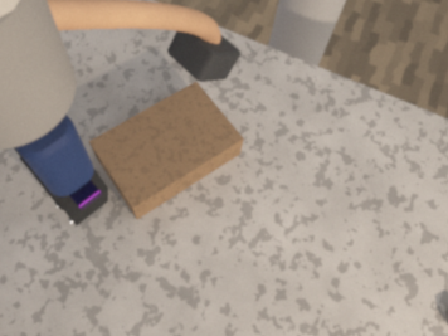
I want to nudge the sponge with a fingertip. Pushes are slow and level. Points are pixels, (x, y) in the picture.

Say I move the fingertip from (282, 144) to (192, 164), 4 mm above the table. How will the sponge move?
It slides, and turns clockwise by about 15° (seen from above).
